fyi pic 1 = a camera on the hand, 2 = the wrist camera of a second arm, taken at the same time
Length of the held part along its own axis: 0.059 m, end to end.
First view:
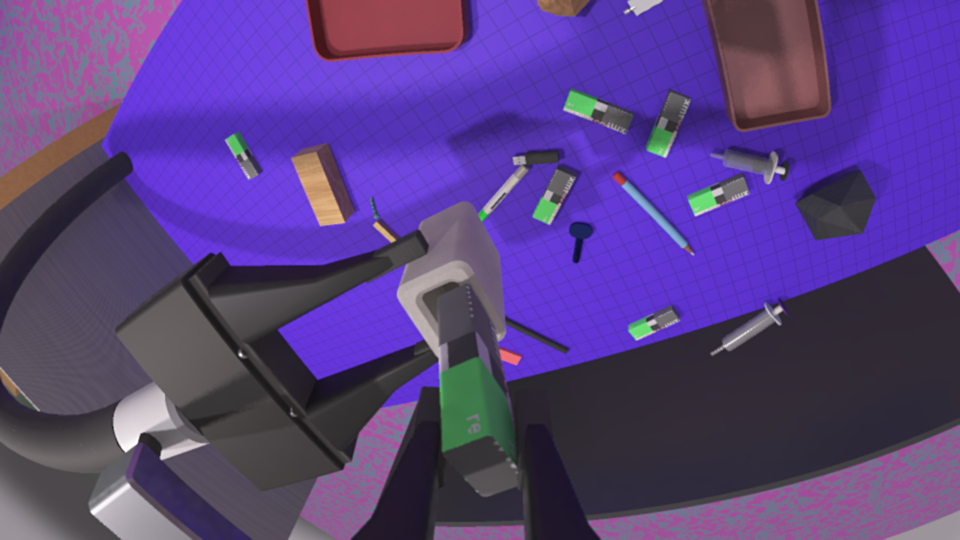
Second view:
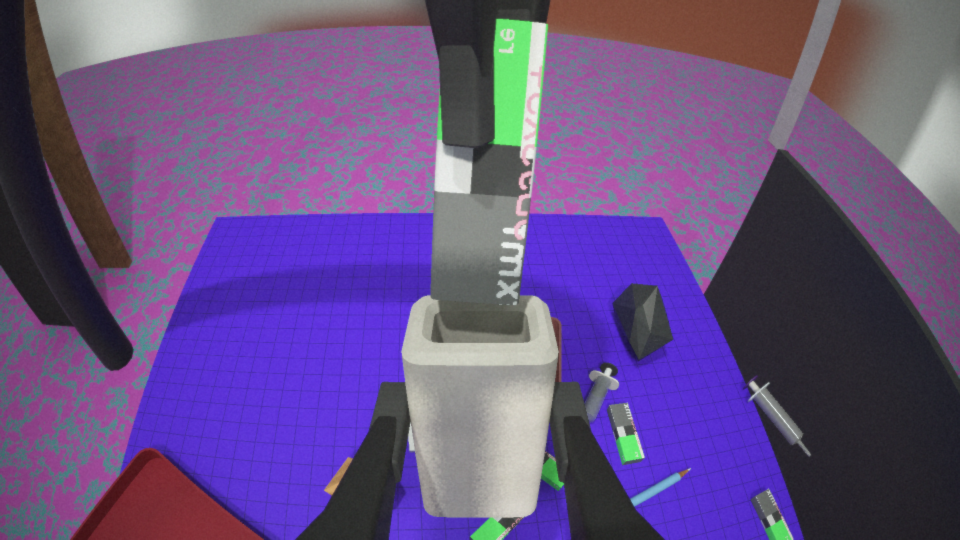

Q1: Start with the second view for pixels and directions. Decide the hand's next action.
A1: Swing the held part's rear end 4° to the left and 4° toward the viewer, pivoting on its leading end. Shift the held part 1 mm to the right and 6 mm toward the viewer. Then guide it straight in.
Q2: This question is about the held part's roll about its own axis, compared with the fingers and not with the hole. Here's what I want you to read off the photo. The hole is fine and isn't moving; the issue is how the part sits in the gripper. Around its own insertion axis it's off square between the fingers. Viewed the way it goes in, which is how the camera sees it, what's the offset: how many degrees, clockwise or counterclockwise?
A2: 27 degrees counterclockwise
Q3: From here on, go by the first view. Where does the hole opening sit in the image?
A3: (453, 316)
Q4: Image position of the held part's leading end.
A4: (466, 313)
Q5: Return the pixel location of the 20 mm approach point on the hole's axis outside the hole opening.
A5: (449, 354)
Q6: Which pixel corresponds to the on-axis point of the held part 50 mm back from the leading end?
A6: (482, 436)
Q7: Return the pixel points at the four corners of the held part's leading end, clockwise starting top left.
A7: (435, 297), (468, 282), (496, 329), (465, 343)
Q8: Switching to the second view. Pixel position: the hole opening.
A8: (480, 320)
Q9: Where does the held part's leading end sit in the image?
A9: (475, 291)
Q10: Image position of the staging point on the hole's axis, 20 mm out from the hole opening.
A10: (480, 238)
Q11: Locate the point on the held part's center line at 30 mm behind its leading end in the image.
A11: (485, 162)
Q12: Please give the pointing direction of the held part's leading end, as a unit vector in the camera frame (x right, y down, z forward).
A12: [-0.07, 0.91, 0.40]
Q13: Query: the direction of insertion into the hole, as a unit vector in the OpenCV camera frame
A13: [0.00, 0.88, 0.47]
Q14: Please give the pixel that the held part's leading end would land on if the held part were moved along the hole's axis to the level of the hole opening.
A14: (475, 306)
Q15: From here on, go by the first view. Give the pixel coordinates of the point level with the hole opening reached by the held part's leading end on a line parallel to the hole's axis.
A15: (467, 306)
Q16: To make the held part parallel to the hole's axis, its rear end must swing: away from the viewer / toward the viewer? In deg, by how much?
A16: Toward, 1°
